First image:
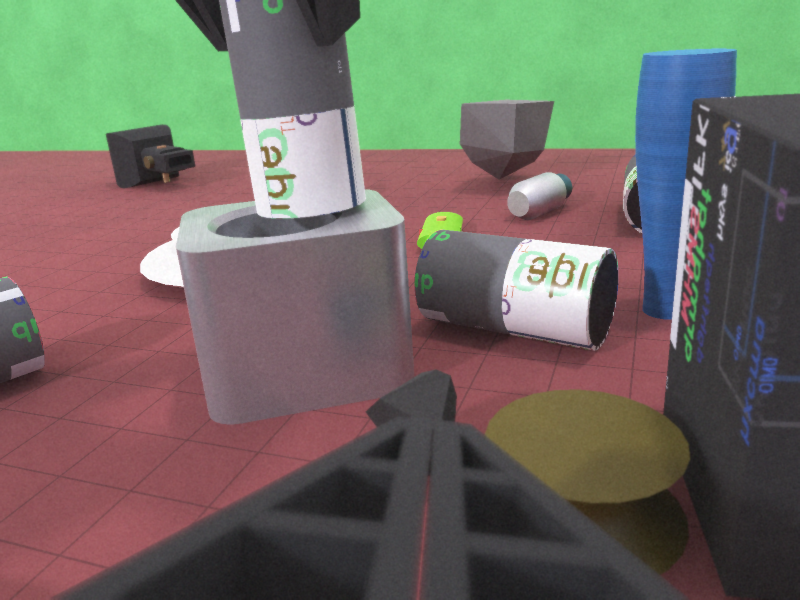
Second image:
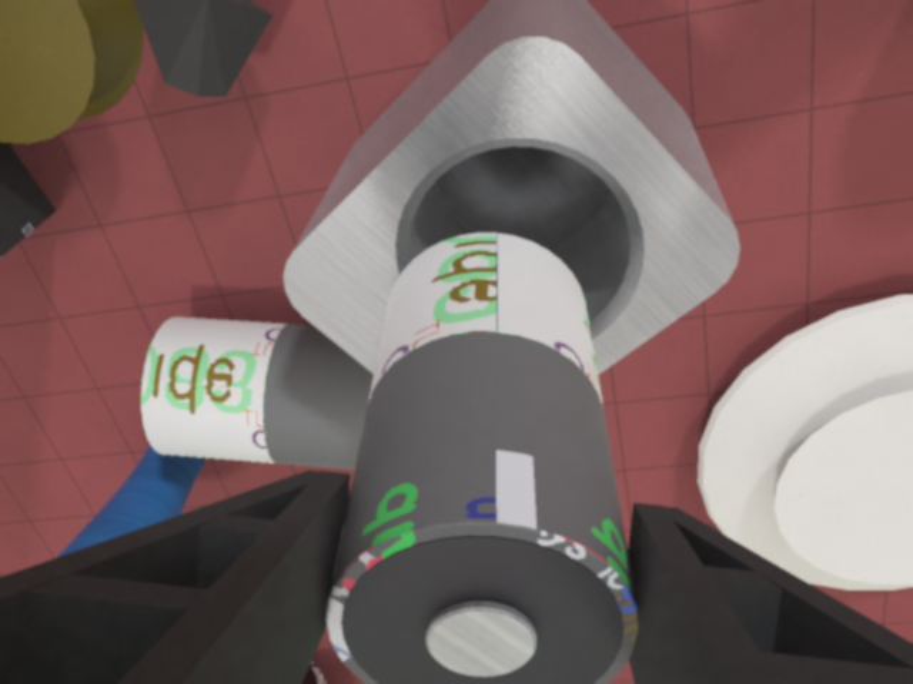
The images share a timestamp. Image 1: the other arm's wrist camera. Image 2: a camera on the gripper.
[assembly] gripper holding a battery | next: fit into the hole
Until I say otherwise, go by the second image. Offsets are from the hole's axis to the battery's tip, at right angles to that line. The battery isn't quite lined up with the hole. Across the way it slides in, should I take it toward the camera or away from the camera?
toward
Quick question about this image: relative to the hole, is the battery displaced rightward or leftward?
It's displaced leftward.
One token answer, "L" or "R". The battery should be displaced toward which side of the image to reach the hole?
R
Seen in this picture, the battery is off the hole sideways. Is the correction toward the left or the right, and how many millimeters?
Toward the right, 4.0 mm
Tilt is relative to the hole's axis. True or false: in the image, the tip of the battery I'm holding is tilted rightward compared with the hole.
False
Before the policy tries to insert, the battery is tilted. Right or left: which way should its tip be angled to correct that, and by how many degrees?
Right, 3 degrees
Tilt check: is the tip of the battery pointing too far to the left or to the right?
left
